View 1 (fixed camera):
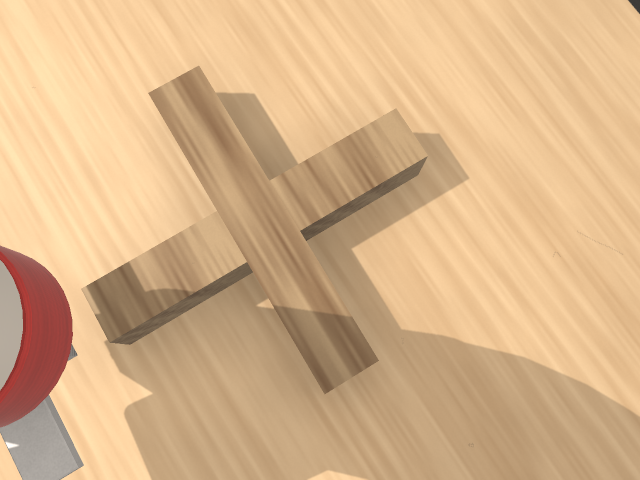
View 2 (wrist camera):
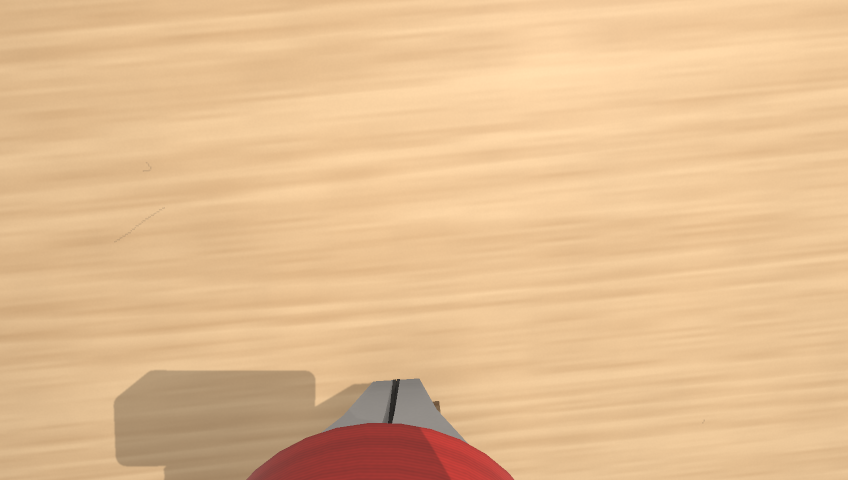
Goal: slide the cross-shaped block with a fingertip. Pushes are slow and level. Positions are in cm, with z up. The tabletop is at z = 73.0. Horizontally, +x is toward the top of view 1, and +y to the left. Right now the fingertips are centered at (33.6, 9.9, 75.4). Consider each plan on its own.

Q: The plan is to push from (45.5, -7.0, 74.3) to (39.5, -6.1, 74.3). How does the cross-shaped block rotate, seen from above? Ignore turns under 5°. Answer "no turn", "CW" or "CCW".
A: CW

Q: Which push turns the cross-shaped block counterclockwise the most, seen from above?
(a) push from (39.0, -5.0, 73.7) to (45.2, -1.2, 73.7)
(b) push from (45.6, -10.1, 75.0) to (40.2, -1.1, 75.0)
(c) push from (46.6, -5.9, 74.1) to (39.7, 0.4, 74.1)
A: (a)

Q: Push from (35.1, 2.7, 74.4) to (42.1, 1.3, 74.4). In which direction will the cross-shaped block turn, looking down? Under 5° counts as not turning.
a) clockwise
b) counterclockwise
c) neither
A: a
